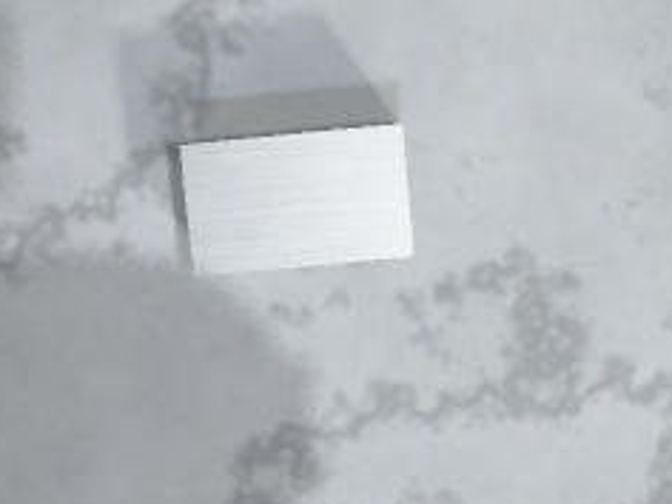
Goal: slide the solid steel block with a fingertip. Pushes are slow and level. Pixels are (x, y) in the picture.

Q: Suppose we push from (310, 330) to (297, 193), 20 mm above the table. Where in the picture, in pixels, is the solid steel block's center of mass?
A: (299, 196)

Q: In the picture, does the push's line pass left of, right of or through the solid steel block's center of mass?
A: Through it

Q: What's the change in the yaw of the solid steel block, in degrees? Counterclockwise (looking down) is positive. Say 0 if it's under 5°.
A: 0
